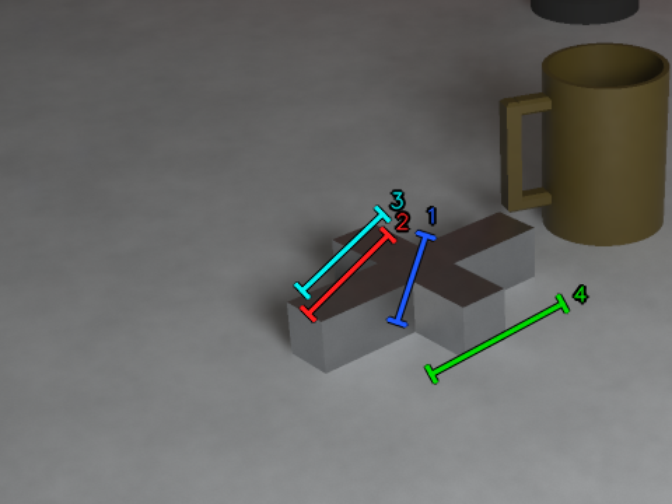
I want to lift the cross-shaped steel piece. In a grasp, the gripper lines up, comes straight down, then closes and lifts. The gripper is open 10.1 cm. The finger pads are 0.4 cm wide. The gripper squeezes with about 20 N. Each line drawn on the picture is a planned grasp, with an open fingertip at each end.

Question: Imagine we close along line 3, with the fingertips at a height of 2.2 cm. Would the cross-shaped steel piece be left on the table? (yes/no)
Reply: yes
